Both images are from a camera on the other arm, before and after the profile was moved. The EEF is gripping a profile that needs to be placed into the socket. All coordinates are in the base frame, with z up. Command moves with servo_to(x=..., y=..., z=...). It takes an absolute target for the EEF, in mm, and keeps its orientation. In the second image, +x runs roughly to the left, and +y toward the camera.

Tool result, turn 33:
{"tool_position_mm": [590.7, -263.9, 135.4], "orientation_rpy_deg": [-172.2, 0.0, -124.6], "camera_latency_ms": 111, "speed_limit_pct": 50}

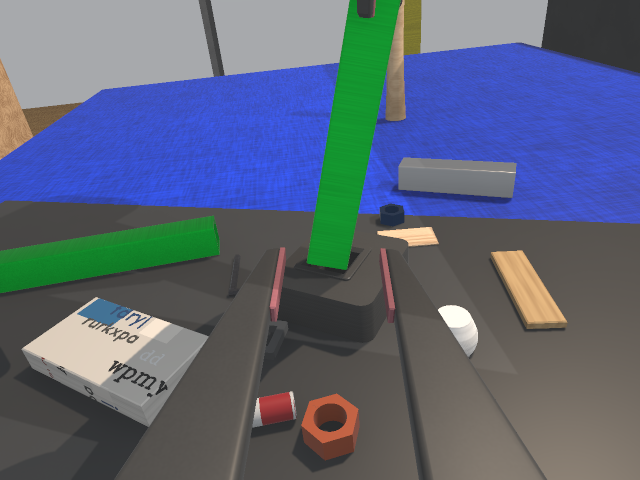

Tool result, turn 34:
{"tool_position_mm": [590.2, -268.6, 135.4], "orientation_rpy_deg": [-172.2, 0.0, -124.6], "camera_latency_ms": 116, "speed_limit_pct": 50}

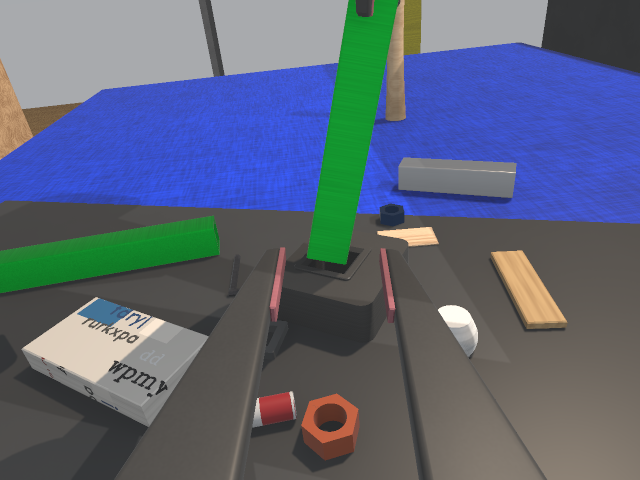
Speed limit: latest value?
50%
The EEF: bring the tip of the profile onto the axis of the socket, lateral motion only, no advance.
servo_to(x=586.7, y=-271.4, z=135.4)
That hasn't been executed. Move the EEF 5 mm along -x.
servo_to(x=585.2, y=-268.6, z=135.4)
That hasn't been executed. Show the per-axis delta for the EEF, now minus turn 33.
[-0.5, -4.7, 0.0]
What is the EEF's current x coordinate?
590.2
